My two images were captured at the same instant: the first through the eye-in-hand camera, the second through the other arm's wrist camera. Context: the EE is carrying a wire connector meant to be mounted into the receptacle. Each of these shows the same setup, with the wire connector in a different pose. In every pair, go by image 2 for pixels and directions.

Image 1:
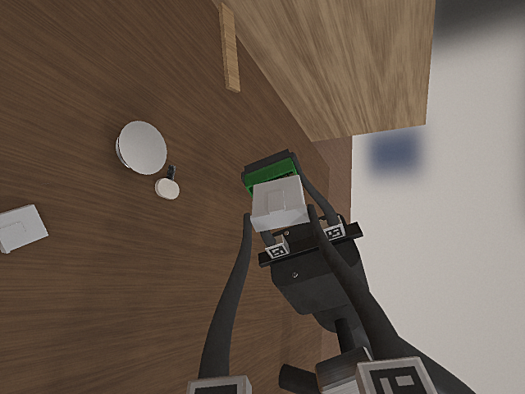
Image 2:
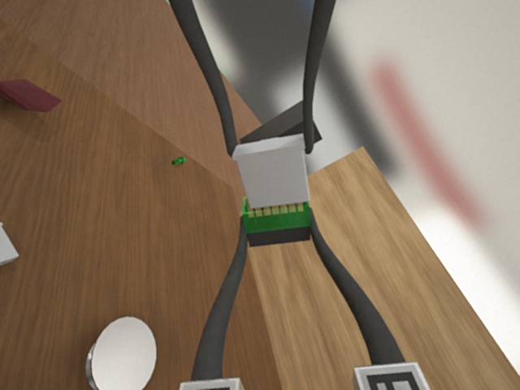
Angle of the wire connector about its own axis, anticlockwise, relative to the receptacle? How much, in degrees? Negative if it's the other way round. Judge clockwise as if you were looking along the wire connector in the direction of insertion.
-6

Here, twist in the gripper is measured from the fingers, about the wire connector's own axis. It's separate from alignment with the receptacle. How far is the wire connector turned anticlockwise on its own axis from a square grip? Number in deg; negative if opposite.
9

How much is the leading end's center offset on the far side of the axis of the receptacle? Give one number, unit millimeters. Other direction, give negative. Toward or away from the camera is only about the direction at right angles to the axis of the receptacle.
-0.1

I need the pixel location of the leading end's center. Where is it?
(279, 198)

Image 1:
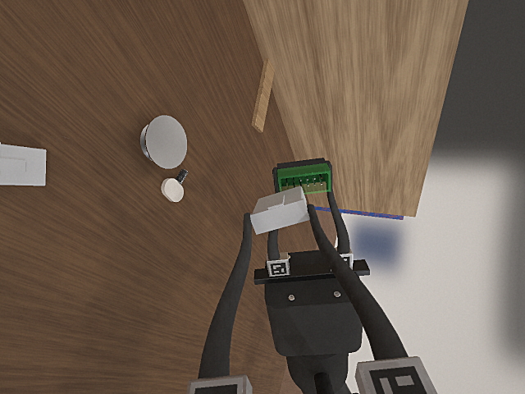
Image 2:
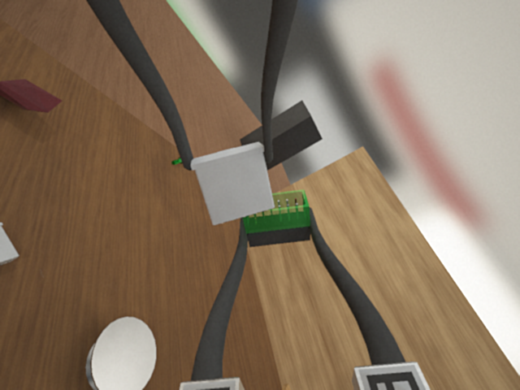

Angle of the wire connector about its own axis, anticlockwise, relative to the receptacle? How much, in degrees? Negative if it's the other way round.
13

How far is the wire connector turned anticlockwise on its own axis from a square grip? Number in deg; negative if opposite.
11

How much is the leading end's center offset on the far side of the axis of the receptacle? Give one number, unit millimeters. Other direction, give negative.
-6.7

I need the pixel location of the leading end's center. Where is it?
(242, 211)
